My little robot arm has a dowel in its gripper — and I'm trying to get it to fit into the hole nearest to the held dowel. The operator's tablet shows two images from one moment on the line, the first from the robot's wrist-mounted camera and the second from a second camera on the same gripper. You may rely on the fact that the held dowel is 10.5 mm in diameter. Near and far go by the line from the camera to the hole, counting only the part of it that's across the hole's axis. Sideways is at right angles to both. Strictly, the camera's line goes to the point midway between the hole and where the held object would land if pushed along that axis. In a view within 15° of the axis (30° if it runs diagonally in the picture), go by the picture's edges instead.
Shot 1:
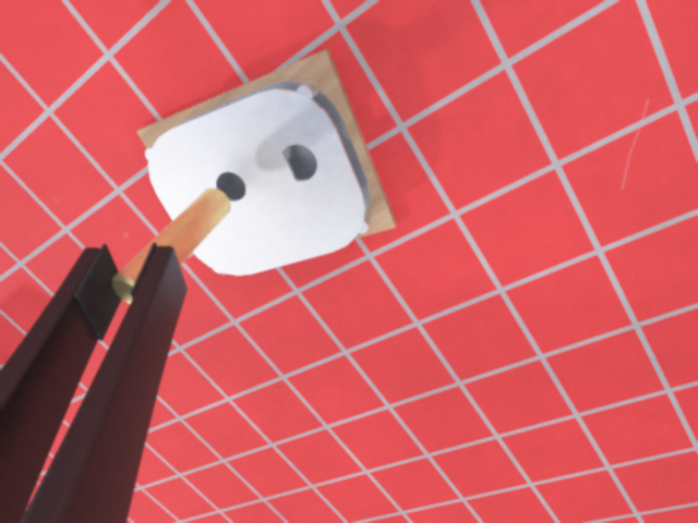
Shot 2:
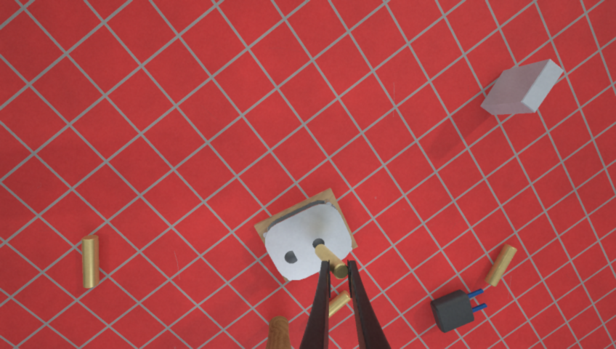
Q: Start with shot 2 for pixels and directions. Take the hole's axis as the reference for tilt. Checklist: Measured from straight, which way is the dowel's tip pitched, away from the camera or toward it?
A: The tip is pitched 7° away from the camera.

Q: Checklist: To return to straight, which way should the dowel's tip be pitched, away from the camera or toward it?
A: The tip should be pitched 7° toward the camera.

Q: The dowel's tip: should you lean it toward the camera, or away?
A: toward

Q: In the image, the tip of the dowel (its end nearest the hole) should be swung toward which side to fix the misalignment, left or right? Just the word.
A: right

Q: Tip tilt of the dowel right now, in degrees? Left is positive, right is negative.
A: +12°

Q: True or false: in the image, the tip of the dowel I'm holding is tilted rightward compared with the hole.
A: False
